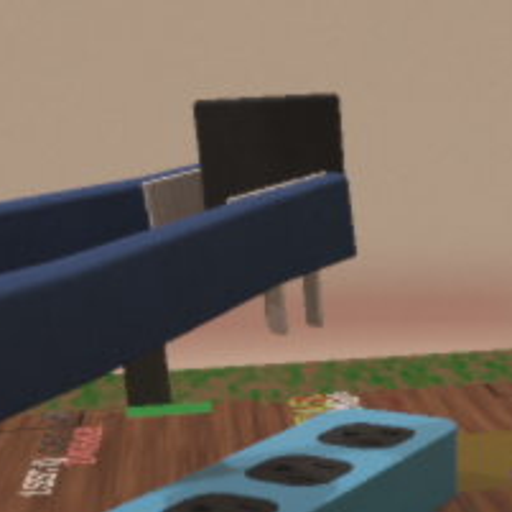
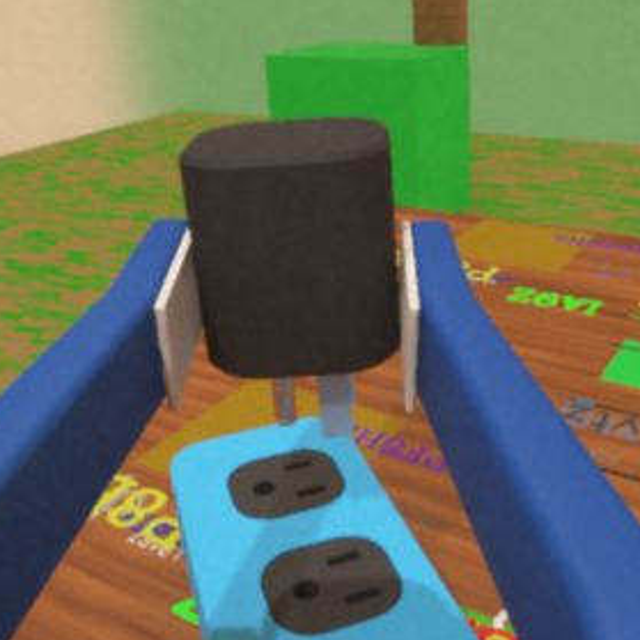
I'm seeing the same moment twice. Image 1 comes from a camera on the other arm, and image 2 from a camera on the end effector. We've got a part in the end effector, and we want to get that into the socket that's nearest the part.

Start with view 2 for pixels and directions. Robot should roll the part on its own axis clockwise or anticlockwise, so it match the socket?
anticlockwise
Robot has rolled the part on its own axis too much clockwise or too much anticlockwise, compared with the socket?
clockwise
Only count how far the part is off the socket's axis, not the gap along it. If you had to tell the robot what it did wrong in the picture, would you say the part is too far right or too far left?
I'd say it's too far left.
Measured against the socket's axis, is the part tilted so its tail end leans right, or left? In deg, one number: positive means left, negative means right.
1.2
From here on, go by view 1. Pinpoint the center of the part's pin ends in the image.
(286, 328)
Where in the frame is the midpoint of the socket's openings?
(299, 469)
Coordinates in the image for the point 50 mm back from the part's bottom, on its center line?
(269, 138)
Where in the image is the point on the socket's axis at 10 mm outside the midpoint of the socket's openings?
(297, 437)
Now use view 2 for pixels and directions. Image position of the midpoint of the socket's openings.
(330, 581)
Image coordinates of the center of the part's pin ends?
(314, 420)
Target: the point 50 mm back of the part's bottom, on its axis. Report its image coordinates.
(291, 190)
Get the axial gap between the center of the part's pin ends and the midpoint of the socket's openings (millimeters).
42.2 mm
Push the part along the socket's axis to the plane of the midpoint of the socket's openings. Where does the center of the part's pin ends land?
(327, 583)
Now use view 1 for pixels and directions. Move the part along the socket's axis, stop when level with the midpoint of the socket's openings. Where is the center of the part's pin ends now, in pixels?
(296, 469)
